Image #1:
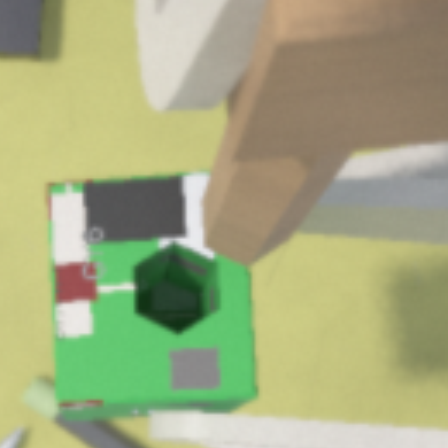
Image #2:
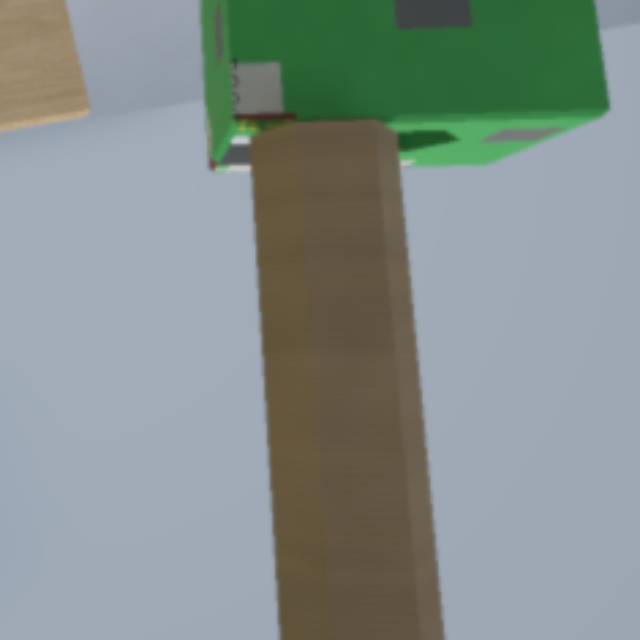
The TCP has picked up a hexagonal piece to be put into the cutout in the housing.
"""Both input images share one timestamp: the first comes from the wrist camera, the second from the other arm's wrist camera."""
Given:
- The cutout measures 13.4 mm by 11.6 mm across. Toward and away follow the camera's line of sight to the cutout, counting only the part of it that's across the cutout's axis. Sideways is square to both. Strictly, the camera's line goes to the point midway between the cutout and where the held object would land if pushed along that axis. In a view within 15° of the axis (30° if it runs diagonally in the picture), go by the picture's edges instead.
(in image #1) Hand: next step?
Shift the hexagonal piece 9 mm to the left and 9 mm toward the bottom of the picture. Then slide it straight in.
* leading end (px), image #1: (244, 221)
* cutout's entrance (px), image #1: (176, 287)
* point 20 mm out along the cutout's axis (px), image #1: (185, 260)
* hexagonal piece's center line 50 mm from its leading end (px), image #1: (304, 105)
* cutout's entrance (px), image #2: (390, 142)
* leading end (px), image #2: (322, 133)
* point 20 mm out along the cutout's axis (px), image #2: (409, 348)
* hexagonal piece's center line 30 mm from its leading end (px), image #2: (349, 484)
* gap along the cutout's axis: 1 mm
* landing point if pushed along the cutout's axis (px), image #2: (321, 125)
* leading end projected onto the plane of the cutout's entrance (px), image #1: (243, 222)
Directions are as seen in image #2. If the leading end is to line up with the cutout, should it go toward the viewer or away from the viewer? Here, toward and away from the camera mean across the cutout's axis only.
away
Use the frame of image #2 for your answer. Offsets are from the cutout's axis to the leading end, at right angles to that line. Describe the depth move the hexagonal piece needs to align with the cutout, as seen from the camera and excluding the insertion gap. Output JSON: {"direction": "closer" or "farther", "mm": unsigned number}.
{"direction": "farther", "mm": 11}
